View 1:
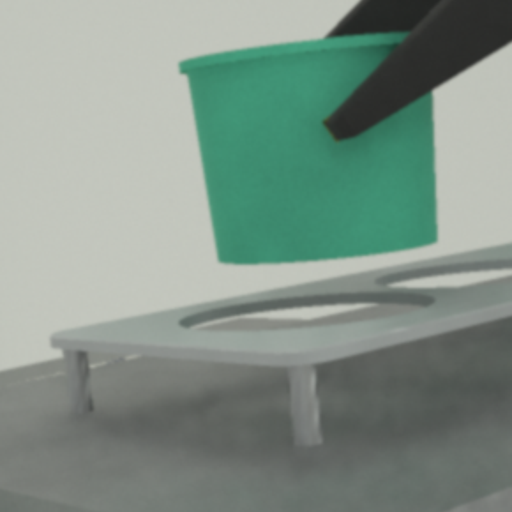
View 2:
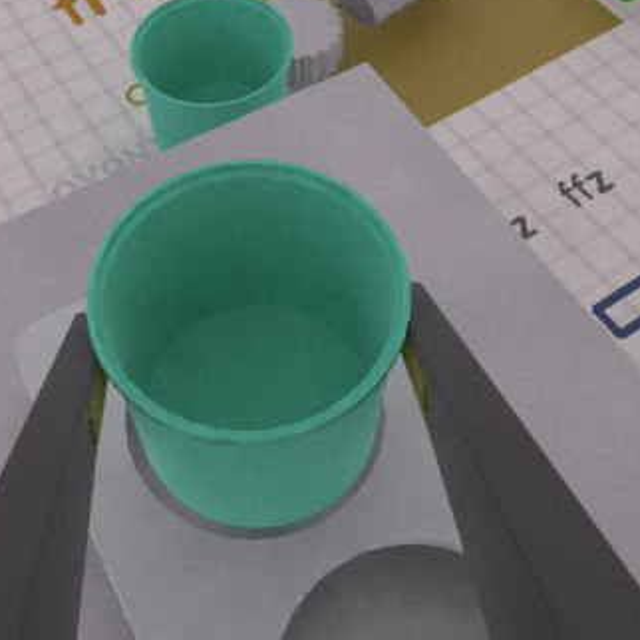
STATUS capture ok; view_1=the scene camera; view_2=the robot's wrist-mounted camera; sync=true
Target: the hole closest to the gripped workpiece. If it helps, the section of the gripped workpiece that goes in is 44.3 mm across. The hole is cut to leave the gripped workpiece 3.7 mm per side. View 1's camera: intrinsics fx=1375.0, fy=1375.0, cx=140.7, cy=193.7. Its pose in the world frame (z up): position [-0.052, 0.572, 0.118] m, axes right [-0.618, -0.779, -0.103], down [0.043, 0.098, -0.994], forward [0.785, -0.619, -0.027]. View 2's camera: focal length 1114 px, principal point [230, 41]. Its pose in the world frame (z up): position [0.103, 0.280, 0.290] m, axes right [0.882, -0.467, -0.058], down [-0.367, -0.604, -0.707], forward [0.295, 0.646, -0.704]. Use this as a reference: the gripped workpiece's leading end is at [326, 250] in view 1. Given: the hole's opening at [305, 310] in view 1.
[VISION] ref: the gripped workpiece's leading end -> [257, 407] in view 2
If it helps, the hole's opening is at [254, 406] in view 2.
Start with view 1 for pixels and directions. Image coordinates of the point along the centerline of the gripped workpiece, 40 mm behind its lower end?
[307, 53]
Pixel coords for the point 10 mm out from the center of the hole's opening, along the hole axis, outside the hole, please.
[300, 261]
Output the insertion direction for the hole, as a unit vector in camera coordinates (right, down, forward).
[0.10, 0.99, 0.03]
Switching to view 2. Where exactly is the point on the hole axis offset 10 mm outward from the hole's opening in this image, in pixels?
[252, 381]
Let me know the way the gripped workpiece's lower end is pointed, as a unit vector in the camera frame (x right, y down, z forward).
[0.06, 0.71, 0.70]
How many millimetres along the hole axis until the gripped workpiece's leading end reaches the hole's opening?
11.4 mm
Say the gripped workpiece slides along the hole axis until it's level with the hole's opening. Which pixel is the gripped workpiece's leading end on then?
[260, 435]
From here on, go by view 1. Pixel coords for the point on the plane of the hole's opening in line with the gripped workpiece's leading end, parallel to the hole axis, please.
[332, 306]
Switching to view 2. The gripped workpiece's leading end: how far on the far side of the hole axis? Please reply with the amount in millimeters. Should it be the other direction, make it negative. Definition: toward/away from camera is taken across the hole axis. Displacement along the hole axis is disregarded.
-6.1
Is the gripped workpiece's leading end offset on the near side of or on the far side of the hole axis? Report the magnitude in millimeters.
near side, 6.1 mm
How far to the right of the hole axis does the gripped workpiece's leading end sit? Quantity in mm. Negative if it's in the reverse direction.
0.6
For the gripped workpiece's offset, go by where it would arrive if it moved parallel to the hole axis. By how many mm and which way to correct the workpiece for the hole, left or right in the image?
0.6 mm left
